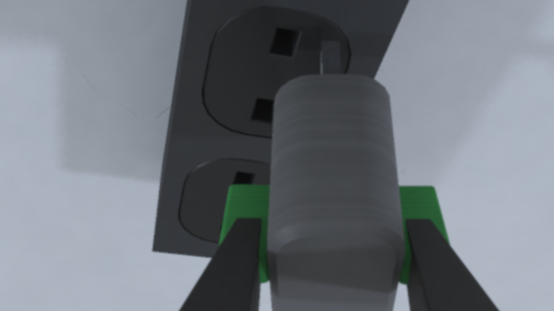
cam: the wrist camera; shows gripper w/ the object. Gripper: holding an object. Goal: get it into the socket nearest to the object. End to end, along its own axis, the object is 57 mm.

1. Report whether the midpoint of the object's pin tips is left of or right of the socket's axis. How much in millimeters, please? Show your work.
Tip at [328, 86], socket at [274, 79]
Gap along the axis ≈ 3.6 mm
Pushed straight in, it lands at [327, 76]
Its miss has a component of 53.7 px right
Scale that way ≈ 4.16 px/mm
Offset = 53.7 / 4.16 = 12.9 mm
=> 12.9 mm right

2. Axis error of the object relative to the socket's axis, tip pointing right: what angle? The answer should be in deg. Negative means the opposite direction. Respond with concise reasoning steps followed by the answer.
Tip at [328, 86]
50 mm back along its center line: [332, 265]
If it were straight, that would be at [346, 264]
The difference has a component of 13.3 px left
At about 5.22 px/mm, that's 13.3 / 5.22 = 2.5 mm
Its back end leans asin(2.5 / 50) = 3° that way, so its tip points right
=> +3

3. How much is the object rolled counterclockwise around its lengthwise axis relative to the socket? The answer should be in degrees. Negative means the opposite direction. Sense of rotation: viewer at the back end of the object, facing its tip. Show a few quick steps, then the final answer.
Across its tip, its midline runs from [320, 86] to [337, 86]
Matched to the socket, that would run from [320, 85] to [337, 88]
So it's rolled about 15° counterclockwise
=> +15

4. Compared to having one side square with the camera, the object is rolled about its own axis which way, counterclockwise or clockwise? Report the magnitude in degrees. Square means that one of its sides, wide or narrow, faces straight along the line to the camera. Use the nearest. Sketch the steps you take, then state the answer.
Across its tip, its midline runs from [320, 86] to [337, 86]
Square to the camera, that would run from [320, 87] to [337, 86]
So it's rolled about 2° clockwise
=> 2° clockwise
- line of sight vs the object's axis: 43°
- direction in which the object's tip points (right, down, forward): [0.03, -0.78, 0.62]
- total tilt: 3°
